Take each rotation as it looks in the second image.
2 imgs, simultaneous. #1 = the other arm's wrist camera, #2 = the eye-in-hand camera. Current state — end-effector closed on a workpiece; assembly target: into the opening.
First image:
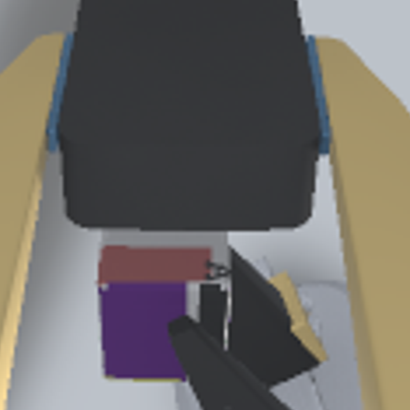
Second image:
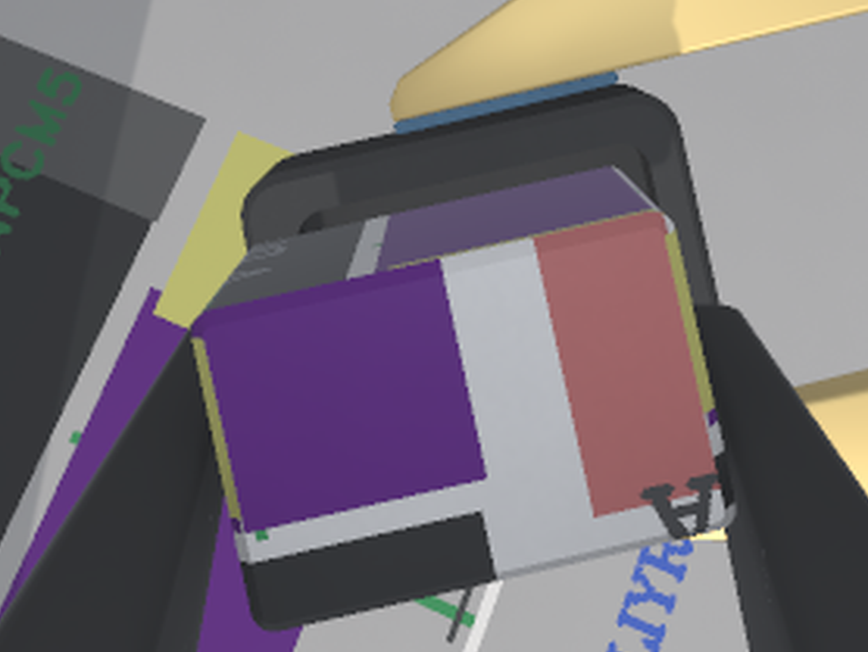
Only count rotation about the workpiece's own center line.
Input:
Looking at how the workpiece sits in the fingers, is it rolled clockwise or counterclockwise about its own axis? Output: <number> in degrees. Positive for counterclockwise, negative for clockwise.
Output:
+11.4
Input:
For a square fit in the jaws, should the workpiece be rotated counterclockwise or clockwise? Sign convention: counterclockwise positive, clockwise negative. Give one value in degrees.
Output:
-11.4
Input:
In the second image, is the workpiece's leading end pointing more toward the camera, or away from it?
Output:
away
